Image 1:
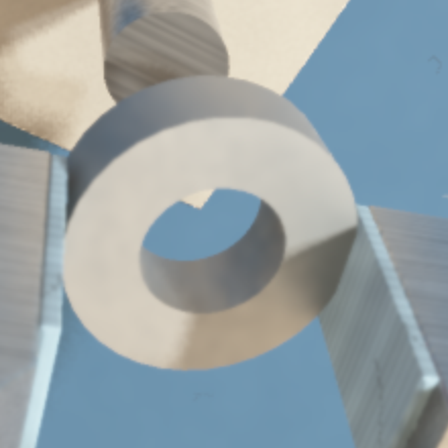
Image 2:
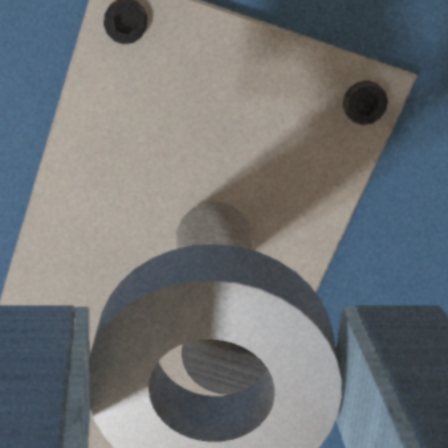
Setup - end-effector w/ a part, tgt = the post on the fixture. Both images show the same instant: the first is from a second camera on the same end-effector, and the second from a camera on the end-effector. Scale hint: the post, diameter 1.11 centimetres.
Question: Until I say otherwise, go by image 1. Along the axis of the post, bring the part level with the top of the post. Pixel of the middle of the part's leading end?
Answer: (181, 135)
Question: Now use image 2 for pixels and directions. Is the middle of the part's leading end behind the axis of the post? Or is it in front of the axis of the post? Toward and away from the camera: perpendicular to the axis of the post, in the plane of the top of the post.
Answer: In front
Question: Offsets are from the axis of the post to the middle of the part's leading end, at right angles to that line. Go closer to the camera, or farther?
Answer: Farther.
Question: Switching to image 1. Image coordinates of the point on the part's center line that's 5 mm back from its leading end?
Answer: (206, 235)
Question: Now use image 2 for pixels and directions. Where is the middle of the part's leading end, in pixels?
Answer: (213, 348)
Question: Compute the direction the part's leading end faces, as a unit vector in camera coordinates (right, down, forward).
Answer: [0.12, -0.49, 0.87]
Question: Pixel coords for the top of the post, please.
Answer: (230, 352)
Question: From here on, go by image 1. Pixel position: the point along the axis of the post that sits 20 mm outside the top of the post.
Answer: (190, 199)
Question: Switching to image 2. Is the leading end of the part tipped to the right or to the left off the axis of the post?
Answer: Right
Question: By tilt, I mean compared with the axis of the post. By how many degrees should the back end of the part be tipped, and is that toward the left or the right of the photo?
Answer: 5.4°, toward the right.
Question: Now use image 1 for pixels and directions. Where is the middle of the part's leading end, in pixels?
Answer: (193, 202)
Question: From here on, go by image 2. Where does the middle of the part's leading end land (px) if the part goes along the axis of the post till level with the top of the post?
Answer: (208, 301)
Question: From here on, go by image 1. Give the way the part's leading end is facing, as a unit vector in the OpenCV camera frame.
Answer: [-0.12, -0.49, 0.87]
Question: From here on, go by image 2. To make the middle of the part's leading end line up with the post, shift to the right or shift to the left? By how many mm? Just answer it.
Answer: 1.7 mm right
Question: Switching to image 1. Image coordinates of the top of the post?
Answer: (166, 69)
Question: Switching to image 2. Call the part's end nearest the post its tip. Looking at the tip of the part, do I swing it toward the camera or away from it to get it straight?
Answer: Away
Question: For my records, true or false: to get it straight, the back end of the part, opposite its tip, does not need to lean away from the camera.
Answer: True
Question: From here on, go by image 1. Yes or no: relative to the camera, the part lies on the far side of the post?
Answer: Yes
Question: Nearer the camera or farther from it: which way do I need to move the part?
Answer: Nearer the camera.
